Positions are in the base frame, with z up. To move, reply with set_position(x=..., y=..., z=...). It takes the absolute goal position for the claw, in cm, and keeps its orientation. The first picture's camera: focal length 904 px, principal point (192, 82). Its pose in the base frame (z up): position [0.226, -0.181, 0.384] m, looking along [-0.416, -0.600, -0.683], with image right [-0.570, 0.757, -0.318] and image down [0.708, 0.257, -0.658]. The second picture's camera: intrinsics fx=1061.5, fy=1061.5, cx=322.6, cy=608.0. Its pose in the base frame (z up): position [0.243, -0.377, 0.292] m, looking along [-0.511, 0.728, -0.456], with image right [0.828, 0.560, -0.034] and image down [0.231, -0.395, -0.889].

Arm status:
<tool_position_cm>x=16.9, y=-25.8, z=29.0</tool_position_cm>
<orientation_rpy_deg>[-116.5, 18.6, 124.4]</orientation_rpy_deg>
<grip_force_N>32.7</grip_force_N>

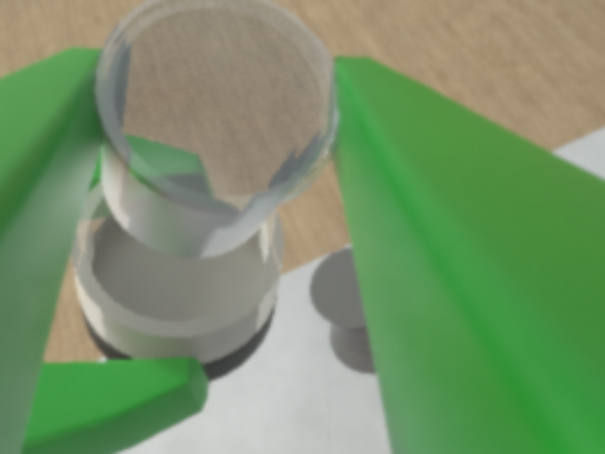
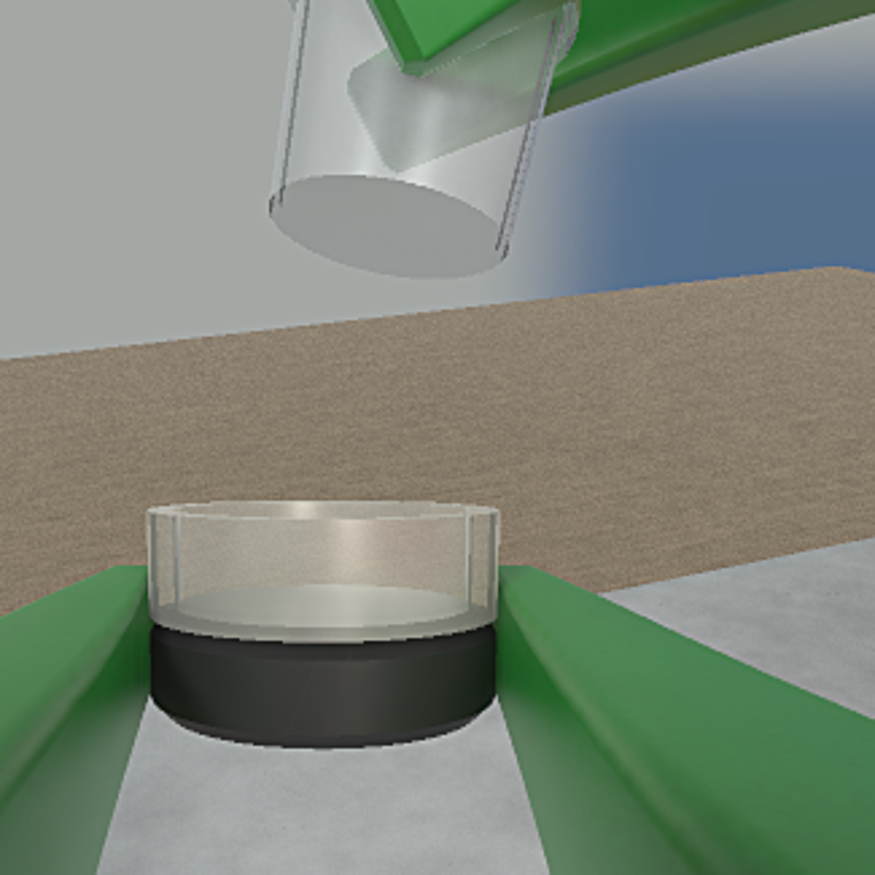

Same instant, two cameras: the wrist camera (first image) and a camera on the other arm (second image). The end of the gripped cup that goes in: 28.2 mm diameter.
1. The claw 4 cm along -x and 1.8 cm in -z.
set_position(x=12.9, y=-25.8, z=27.2)
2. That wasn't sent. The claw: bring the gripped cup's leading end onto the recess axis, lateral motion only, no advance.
set_position(x=16.4, y=-26.4, z=29.1)
